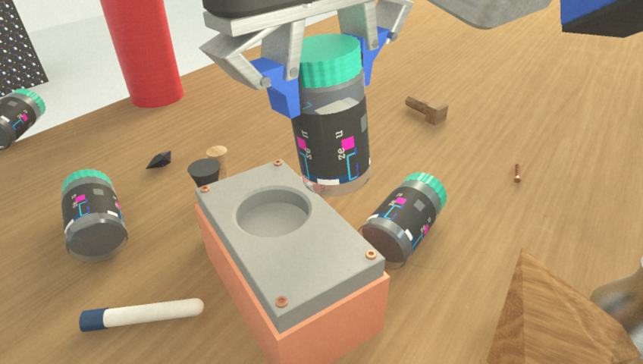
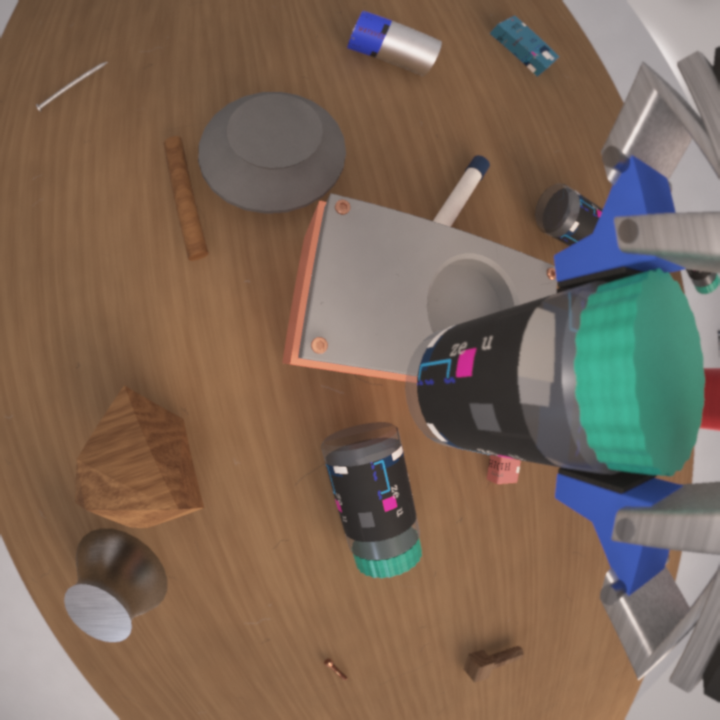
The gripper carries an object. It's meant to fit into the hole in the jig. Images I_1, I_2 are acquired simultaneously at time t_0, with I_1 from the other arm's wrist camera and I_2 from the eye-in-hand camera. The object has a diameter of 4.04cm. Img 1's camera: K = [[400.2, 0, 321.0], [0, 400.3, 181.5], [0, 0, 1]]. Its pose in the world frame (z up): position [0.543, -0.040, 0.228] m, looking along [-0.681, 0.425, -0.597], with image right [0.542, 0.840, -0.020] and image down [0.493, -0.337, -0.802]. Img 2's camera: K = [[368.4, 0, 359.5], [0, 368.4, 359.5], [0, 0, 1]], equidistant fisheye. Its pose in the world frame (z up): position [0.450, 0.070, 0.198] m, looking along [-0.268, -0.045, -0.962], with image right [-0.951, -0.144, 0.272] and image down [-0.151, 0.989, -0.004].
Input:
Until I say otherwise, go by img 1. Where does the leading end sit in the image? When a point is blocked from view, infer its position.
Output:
(336, 176)

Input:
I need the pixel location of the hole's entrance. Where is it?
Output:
(272, 209)

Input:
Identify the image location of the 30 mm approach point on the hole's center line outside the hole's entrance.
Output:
(267, 170)

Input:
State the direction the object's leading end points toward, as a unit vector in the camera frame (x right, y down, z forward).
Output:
[0.13, 0.79, 0.60]

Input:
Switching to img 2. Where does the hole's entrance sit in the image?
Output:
(477, 309)

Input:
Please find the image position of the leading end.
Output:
(455, 387)

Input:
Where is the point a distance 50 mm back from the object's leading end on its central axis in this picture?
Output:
(571, 380)

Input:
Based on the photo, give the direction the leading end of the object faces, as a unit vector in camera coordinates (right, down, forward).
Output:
[-0.33, 0.09, 0.94]

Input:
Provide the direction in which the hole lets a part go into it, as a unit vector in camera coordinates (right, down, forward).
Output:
[-0.27, 0.00, 0.96]

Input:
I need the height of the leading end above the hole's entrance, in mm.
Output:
23.2 mm

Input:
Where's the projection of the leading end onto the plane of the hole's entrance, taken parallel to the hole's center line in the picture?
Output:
(425, 383)

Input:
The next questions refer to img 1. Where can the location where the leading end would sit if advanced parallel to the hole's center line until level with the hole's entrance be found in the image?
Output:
(336, 206)

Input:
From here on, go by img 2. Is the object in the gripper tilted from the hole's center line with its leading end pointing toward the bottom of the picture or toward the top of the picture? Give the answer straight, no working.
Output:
down

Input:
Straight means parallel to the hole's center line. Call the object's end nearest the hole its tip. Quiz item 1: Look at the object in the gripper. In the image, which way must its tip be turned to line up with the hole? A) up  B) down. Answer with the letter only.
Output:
A

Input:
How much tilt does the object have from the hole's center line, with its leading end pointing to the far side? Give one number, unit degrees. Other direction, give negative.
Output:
-4.0

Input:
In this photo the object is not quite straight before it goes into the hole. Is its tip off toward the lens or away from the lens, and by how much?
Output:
Toward the lens, 4.0°

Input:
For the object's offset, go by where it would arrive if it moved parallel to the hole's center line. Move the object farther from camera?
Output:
Yes

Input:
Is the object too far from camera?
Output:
No

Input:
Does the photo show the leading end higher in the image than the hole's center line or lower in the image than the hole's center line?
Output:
lower

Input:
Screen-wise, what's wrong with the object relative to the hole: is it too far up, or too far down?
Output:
It's too far down on the screen.

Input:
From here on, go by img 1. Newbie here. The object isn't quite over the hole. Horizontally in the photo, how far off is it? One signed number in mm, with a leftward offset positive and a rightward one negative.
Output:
-40.3 mm
